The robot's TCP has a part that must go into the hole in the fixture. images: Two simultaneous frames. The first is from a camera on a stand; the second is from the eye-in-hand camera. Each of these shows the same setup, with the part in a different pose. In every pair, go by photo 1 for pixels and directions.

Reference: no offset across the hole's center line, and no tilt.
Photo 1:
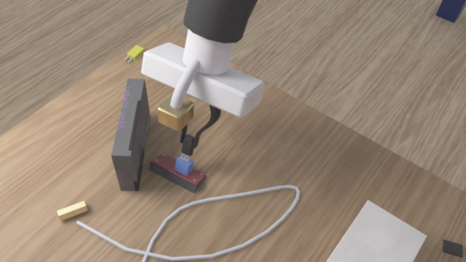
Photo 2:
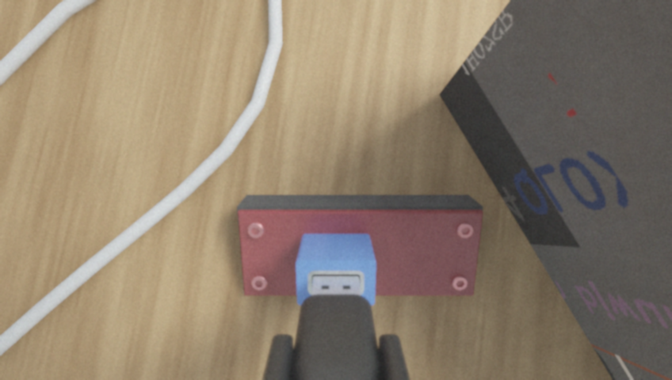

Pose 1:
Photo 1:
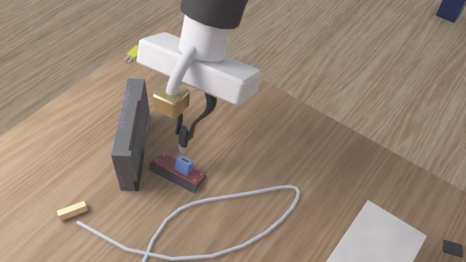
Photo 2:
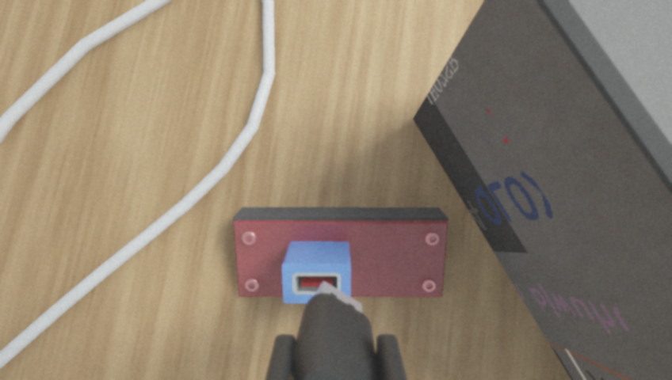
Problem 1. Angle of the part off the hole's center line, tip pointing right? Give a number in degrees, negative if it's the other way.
2
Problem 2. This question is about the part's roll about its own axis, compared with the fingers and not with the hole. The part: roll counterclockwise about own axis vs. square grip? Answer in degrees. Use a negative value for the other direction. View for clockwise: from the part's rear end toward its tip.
-32
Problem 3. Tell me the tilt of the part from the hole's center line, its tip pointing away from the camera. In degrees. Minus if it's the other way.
7
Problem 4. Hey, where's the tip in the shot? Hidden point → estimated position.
(181, 150)
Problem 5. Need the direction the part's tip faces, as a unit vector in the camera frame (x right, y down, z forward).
[-0.17, 0.77, 0.61]
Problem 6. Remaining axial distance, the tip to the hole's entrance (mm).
14.0 mm
